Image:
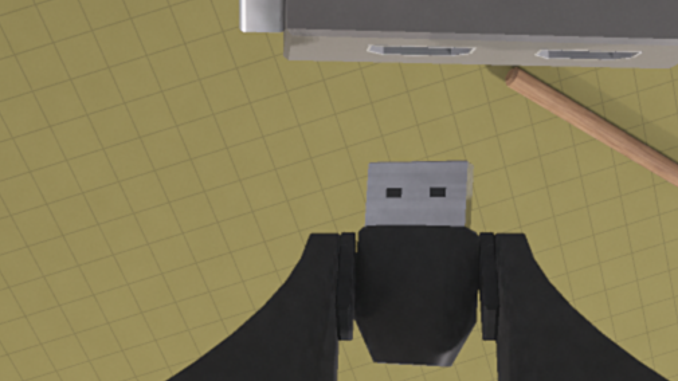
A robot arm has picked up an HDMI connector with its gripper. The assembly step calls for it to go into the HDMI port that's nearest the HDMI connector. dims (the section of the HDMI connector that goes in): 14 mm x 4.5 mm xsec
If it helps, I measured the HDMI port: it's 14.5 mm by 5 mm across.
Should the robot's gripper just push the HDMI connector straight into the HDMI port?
Not yet. Swing the HDMI connector's back end 4 deg to the right and 5 deg away from the viewer, pivoting on its tip. Roll it 28 deg clockwise, as seen from its back end. Move the HDMI connector 7.5 mm away from the viewer. Then push it straight in.
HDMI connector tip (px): (423, 164)
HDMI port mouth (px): (420, 50)
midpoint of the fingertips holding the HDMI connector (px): (417, 248)
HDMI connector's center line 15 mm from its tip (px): (417, 274)
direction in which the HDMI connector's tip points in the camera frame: [0.05, -0.99, 0.13]
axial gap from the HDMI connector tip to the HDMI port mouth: 17.2 mm
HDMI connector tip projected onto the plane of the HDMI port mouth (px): (421, 38)
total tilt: 6 deg
